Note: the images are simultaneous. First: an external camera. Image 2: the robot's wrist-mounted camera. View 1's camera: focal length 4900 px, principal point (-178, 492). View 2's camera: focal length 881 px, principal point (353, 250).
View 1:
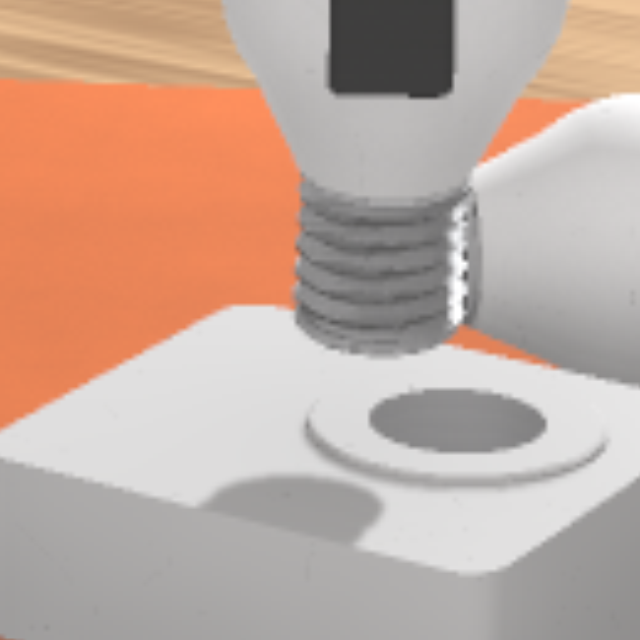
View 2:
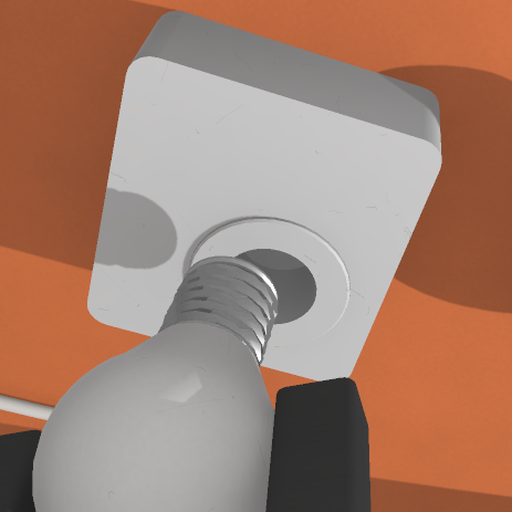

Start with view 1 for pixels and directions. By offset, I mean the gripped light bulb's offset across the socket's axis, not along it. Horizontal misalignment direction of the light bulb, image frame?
left
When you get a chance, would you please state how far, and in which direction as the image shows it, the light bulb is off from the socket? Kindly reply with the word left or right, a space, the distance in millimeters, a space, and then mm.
left 8 mm
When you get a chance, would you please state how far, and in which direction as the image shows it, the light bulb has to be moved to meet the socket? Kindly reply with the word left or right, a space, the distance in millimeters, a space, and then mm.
right 8 mm
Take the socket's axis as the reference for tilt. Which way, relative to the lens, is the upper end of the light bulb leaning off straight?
Toward the lens
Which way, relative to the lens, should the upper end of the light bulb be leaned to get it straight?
Away from the lens
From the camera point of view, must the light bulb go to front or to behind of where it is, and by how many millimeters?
To behind, 3 mm
